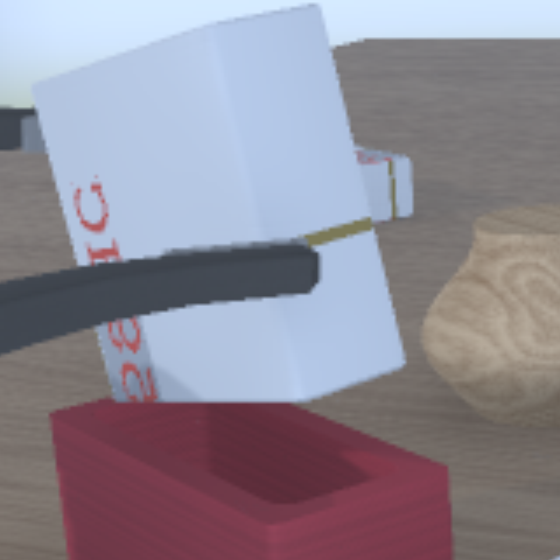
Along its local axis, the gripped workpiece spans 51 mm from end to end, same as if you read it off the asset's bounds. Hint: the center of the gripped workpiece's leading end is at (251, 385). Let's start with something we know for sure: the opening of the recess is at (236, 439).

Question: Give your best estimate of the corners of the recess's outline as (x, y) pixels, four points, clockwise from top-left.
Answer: (84, 412), (199, 383), (408, 469), (281, 508)
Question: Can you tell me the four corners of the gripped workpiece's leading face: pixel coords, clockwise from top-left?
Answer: (114, 402), (210, 371), (408, 366), (302, 403)
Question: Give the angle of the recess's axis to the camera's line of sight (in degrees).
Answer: 72°
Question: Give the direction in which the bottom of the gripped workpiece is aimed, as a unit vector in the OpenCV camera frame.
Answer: [0.23, 0.96, 0.16]
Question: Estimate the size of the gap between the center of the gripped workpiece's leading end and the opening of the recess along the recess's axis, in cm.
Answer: 0.77 cm
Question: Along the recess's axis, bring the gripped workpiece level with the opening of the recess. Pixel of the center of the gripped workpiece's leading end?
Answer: (256, 433)
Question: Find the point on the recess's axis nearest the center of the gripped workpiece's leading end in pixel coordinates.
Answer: (231, 390)
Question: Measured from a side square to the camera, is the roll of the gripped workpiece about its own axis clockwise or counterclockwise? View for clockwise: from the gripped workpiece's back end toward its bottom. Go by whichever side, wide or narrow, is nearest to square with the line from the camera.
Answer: Counterclockwise
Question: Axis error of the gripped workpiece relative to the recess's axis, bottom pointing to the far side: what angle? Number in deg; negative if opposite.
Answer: -9
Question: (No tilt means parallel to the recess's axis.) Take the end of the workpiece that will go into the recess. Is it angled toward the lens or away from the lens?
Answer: Toward the lens
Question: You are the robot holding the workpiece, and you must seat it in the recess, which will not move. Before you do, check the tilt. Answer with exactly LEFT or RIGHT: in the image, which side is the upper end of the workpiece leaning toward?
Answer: LEFT
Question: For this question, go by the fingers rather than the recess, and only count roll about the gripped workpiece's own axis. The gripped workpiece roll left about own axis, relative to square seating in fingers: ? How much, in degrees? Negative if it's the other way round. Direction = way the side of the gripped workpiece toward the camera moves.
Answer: -13
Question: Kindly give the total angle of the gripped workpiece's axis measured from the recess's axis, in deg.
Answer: 12°
